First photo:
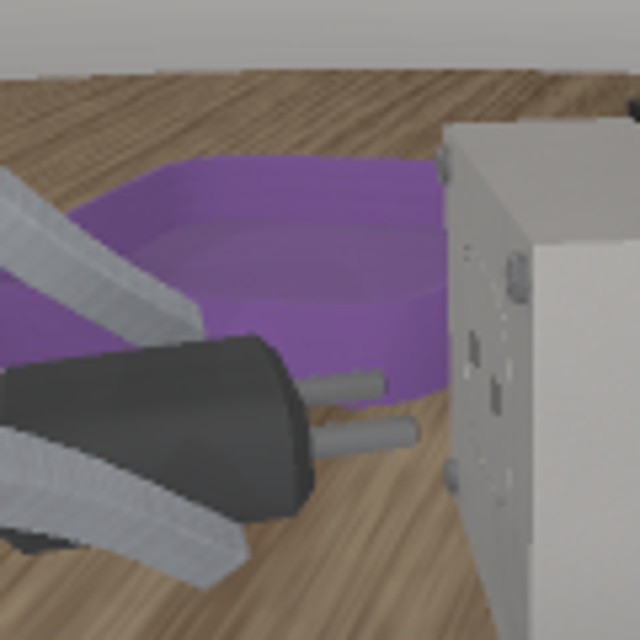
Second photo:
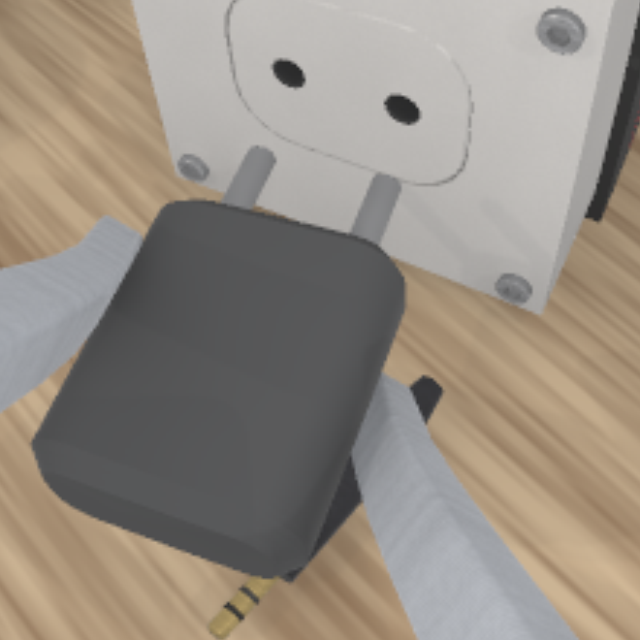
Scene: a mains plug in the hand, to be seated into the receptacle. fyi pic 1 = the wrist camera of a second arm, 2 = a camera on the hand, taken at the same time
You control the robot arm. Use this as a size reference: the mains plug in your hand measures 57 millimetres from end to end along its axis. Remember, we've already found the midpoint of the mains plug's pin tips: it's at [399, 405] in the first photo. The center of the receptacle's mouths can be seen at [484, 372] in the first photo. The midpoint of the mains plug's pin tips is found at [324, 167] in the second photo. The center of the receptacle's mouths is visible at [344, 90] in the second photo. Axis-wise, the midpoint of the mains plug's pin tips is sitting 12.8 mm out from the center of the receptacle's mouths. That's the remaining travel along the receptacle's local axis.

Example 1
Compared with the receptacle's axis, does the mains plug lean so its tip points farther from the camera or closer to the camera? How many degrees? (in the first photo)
farther, 7°

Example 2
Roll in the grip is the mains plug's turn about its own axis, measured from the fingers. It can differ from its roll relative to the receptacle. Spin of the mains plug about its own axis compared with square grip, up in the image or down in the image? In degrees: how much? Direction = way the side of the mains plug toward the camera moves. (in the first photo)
up, 29°

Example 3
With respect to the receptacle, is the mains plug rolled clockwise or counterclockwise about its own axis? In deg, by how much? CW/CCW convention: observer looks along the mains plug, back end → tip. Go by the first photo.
counterclockwise, 1°

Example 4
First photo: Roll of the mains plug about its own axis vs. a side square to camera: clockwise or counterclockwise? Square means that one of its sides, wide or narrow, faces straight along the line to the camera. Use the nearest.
clockwise

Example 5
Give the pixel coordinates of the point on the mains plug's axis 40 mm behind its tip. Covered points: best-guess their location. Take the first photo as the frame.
[117, 442]

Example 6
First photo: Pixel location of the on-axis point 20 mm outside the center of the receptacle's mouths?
[345, 381]

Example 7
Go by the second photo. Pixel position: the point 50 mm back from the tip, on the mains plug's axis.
[180, 473]

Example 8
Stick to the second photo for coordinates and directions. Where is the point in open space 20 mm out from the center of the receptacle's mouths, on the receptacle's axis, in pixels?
[279, 181]

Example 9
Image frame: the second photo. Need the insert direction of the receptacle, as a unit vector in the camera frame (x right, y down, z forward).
[0.49, -0.76, 0.43]

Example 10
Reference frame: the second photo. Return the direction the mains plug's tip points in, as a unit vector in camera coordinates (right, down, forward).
[0.37, -0.80, 0.47]

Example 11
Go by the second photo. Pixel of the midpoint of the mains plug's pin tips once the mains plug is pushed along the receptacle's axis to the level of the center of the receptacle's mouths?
[363, 111]

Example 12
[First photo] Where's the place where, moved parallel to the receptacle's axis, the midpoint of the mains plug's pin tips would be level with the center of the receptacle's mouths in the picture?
[488, 399]

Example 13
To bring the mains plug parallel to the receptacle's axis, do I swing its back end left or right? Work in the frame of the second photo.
left

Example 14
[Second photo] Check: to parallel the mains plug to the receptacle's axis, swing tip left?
no
